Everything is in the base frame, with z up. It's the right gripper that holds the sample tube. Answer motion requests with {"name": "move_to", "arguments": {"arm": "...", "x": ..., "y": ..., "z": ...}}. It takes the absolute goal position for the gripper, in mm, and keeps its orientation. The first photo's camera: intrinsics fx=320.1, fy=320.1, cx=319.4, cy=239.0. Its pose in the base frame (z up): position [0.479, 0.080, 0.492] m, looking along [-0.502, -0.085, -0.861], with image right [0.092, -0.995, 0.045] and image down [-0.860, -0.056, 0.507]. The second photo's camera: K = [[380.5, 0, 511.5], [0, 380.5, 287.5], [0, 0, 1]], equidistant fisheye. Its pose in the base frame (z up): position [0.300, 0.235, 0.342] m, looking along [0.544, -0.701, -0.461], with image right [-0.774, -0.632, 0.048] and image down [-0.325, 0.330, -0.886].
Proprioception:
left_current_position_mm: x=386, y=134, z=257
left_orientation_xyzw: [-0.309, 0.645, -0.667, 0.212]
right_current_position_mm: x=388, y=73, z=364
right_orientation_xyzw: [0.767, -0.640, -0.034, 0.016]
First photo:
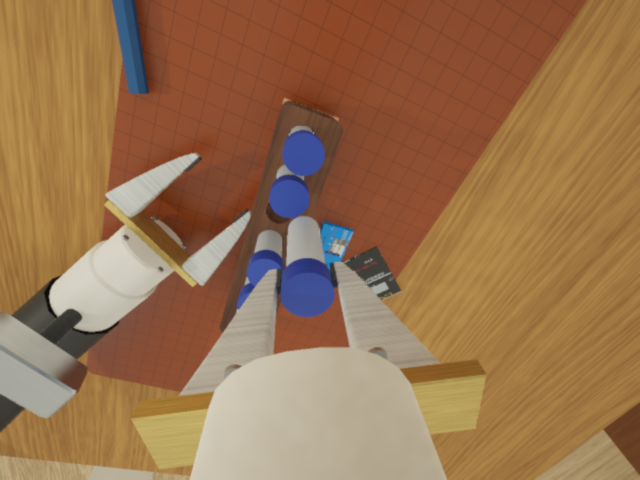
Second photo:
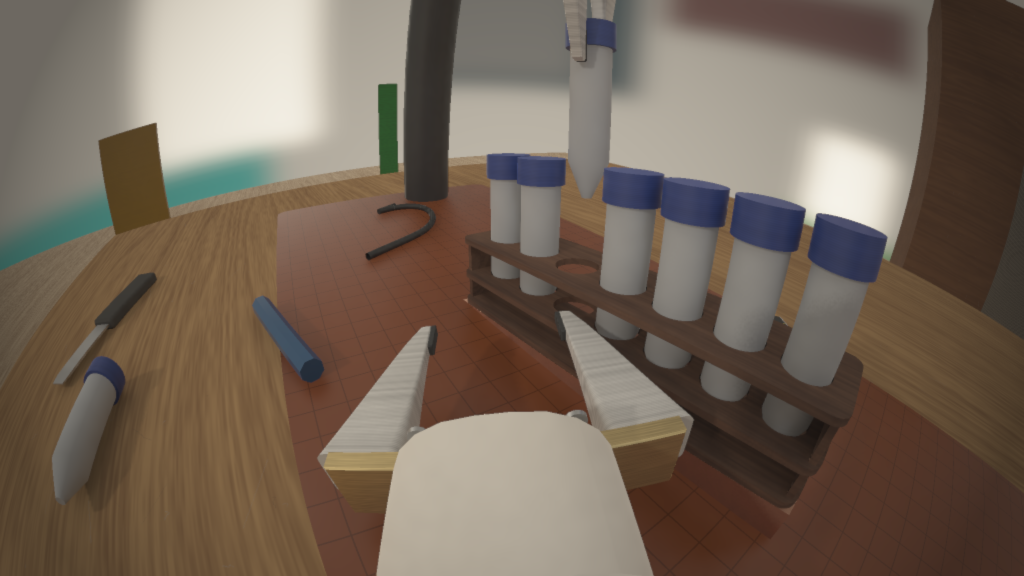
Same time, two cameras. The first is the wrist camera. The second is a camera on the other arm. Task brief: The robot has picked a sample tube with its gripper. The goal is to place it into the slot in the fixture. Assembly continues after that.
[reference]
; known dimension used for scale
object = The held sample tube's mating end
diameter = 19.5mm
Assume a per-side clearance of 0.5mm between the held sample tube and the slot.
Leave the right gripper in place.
{"name": "move_to", "arguments": {"arm": "right", "x": 388, "y": 73, "z": 364}}
